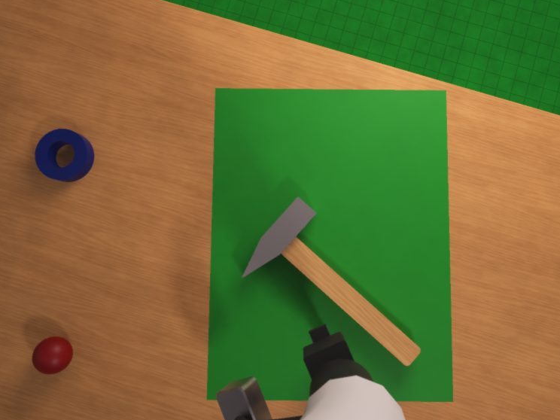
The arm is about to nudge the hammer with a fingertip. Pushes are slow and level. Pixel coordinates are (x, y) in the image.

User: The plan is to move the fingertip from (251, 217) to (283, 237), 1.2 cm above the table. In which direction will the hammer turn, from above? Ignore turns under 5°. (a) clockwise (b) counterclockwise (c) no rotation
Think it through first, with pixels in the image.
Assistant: In the image, it goes mostly right.
The center of mass is at (288, 240).
The push's line passes through the center of mass.
Pushing right, through the center of mass, slides it with almost no turn.
Answer: c
